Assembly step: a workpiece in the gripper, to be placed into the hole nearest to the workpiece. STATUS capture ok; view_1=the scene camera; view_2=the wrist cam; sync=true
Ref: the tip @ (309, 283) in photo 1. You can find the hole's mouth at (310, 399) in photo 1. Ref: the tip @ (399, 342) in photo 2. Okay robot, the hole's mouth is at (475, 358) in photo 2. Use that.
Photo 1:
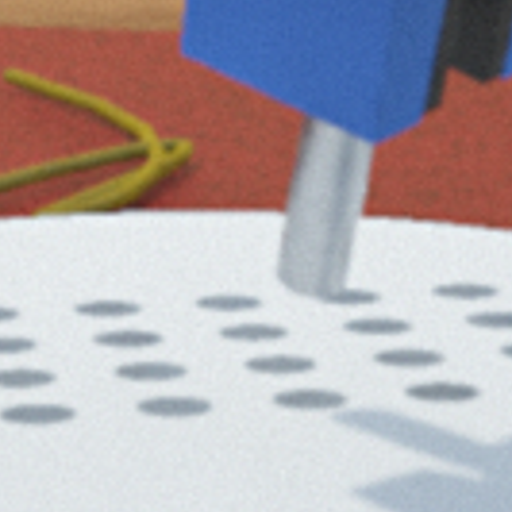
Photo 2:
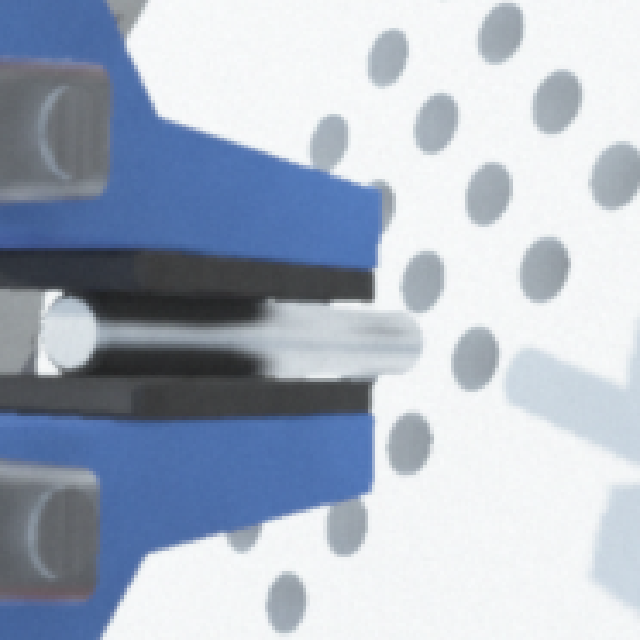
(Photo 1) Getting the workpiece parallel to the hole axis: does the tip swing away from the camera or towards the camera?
towards

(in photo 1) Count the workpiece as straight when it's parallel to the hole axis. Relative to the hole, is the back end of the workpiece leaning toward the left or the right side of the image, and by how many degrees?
Toward the right side, 9 degrees
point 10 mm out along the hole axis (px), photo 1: (311, 260)
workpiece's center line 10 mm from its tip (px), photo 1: (333, 155)
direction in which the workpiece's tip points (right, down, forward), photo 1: [-0.13, 0.79, 0.60]
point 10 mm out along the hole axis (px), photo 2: (385, 338)
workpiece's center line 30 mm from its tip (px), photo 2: (155, 335)
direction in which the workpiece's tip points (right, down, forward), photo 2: [0.42, 0.01, 0.91]
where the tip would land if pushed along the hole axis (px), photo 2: (473, 359)
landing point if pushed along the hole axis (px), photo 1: (308, 399)

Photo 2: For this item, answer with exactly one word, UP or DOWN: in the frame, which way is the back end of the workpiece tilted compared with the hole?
DOWN

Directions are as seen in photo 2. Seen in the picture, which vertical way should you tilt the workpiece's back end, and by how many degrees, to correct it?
Up, 6°
